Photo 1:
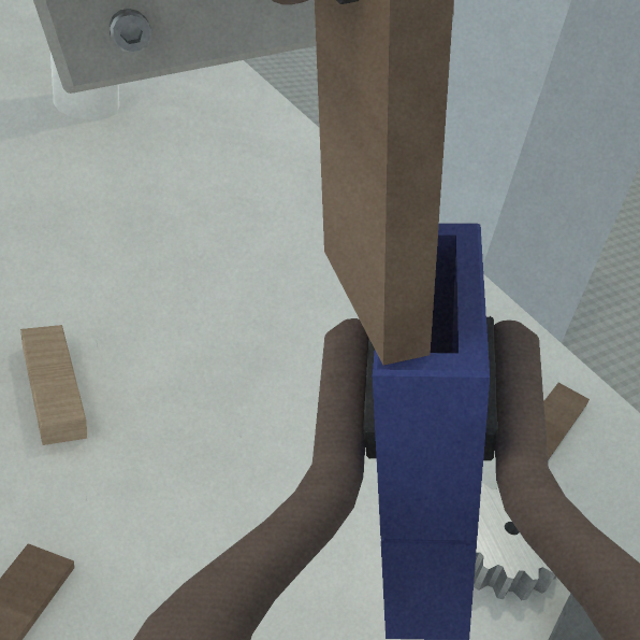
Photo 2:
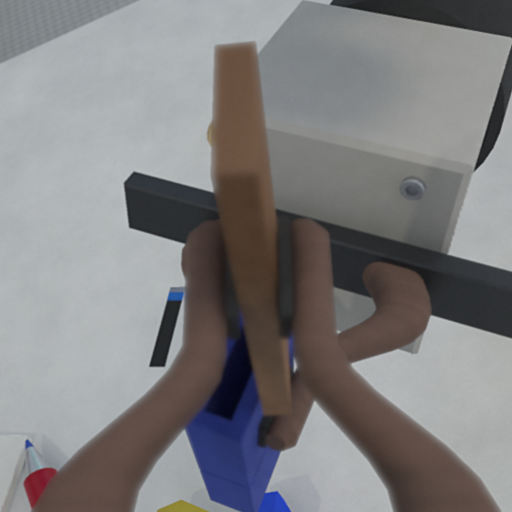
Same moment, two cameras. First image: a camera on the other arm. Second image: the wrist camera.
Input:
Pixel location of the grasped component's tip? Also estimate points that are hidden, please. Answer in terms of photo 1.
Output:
(373, 301)
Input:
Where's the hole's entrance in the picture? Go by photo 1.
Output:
(432, 288)
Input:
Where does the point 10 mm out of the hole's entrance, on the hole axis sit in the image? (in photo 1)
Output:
(433, 199)
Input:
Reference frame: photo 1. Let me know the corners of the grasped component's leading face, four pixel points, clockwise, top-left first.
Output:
(324, 253), (365, 246), (429, 356), (383, 367)
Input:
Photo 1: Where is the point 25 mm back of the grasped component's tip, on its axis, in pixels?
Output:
(375, 39)
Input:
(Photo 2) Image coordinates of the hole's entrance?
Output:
(239, 366)
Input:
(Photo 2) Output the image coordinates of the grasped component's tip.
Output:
(275, 363)
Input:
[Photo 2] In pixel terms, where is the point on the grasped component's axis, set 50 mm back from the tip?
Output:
(243, 158)
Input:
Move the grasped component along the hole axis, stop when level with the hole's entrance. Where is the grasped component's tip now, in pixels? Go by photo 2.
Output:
(276, 364)
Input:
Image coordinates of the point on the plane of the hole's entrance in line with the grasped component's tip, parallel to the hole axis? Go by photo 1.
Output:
(373, 303)
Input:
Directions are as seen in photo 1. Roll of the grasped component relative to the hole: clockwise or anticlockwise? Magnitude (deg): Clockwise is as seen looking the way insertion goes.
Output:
Anticlockwise, 22°
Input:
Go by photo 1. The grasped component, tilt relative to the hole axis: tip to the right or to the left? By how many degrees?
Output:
Left, 2°
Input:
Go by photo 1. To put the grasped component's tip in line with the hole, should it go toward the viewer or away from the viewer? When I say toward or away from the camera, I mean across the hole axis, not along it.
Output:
Away
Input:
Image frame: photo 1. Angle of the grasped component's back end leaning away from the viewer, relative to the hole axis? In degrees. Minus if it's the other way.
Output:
1
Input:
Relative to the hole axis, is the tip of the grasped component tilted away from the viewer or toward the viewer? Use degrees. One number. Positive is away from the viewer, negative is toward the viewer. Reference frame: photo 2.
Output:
0
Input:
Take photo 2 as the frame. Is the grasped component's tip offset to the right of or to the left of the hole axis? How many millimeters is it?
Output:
Right, 6 mm
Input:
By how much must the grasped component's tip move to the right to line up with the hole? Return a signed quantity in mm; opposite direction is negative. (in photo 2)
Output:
-6
